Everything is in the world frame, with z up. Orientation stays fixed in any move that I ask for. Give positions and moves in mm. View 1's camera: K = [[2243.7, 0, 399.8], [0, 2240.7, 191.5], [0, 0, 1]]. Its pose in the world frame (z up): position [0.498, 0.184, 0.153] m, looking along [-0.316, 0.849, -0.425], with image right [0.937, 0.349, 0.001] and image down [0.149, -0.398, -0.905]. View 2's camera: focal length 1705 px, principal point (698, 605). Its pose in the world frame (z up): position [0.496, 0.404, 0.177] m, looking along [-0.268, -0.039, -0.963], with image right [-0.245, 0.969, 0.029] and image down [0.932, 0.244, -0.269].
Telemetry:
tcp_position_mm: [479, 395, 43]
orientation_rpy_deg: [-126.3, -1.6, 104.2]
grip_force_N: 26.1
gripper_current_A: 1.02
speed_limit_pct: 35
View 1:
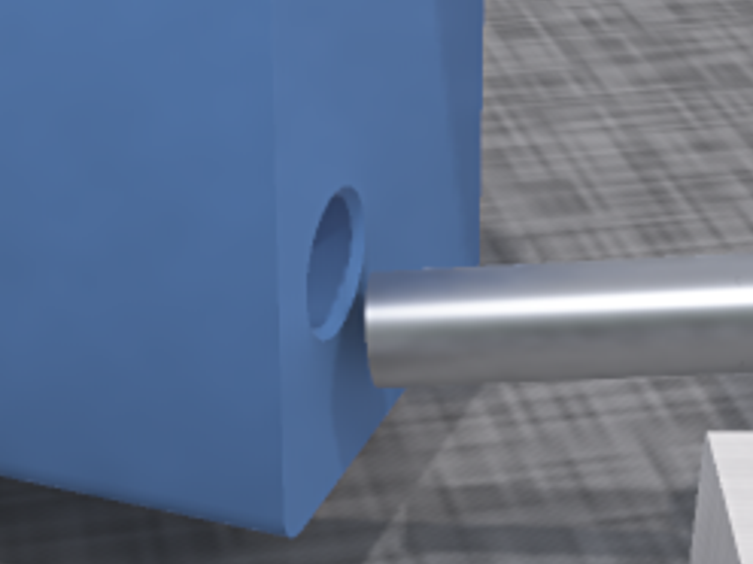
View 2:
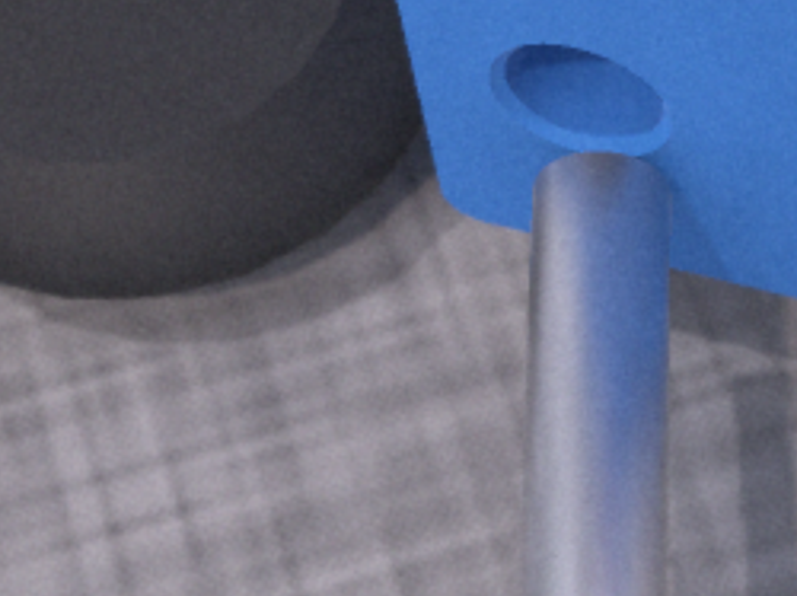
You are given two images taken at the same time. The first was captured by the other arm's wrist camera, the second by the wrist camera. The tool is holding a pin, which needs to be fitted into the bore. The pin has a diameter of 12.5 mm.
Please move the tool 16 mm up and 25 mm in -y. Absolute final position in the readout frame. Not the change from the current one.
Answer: [479, 370, 59]
